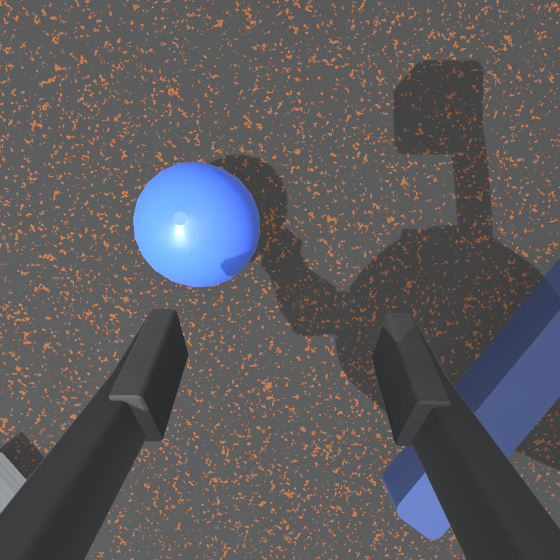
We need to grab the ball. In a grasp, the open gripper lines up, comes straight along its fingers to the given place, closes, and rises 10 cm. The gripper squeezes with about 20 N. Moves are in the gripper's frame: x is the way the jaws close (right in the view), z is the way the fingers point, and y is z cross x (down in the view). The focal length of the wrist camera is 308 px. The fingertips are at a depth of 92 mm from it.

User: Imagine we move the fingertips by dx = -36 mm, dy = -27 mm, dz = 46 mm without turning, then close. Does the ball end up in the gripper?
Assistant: No
